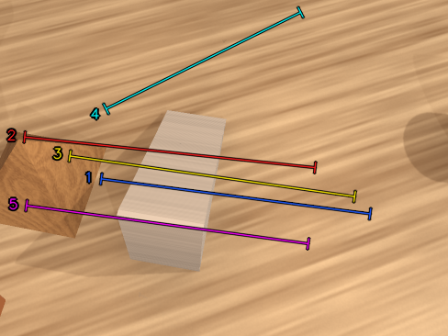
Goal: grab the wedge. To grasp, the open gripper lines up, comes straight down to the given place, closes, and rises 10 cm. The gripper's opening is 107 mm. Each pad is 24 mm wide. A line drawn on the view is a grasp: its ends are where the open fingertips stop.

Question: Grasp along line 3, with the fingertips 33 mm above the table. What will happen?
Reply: It's held firmly, and lifts cleanly.
